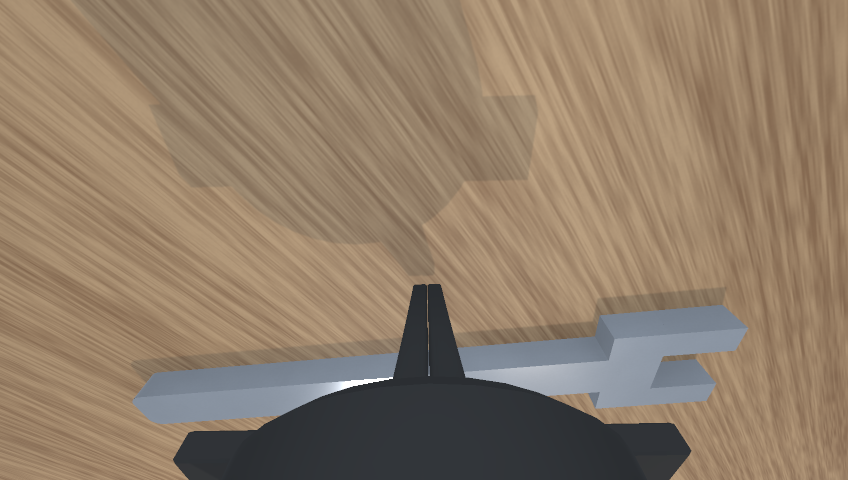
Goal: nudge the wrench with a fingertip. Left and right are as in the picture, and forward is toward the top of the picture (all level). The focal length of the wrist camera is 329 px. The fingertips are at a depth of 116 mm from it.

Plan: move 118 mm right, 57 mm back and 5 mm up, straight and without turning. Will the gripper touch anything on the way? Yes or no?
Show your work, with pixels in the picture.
Path of the gripper's tip: (427, 290) to (699, 396)
Height above the table: 6 mm to 10 mm
After 66 mm, a finger hits the wrench at (590, 362).
Answer: Yes
